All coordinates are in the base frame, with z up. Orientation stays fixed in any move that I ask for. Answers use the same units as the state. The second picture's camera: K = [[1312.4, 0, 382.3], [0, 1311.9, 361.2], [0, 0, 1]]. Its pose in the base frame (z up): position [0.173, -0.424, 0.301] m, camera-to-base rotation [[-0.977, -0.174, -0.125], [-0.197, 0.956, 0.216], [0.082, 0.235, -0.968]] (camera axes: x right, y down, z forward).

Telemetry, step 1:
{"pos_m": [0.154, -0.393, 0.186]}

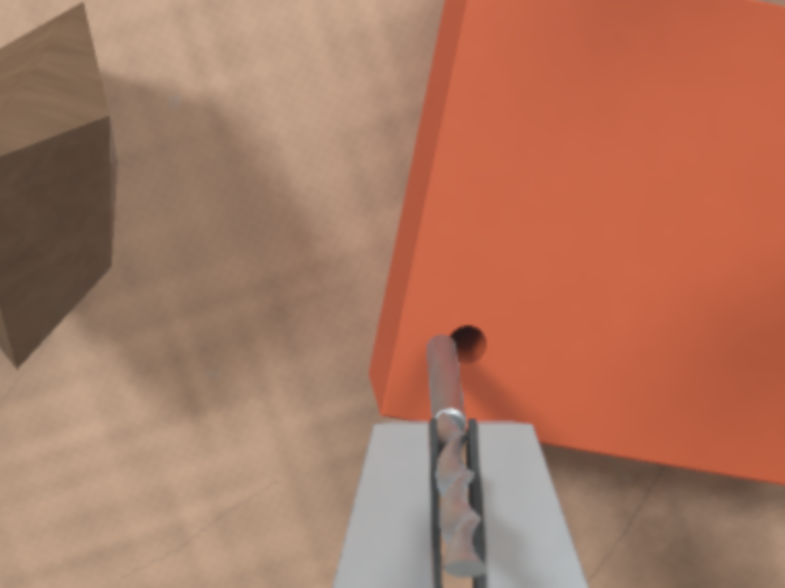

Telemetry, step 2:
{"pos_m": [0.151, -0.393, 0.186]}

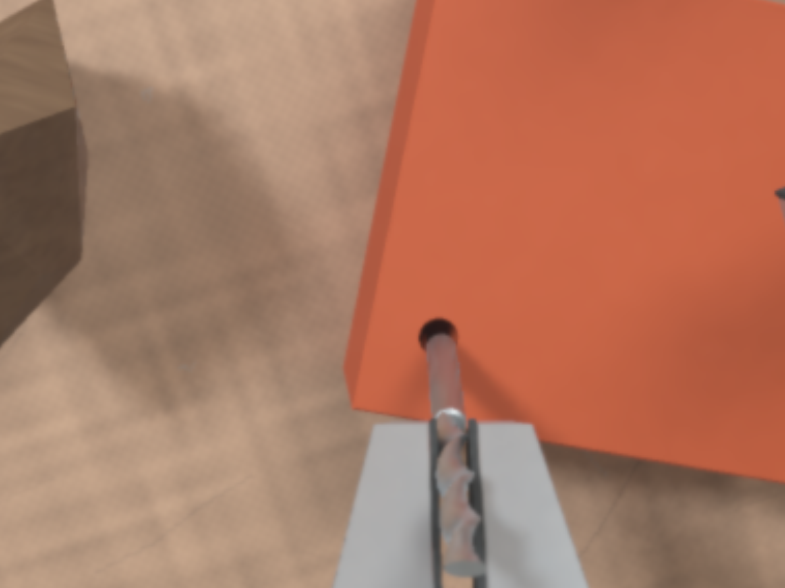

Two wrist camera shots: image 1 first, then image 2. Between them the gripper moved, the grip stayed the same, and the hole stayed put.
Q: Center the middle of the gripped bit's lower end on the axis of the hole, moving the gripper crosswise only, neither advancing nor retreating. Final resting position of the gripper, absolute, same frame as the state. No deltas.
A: [0.151, -0.394, 0.186]

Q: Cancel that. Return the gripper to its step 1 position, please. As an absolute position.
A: [0.154, -0.393, 0.186]
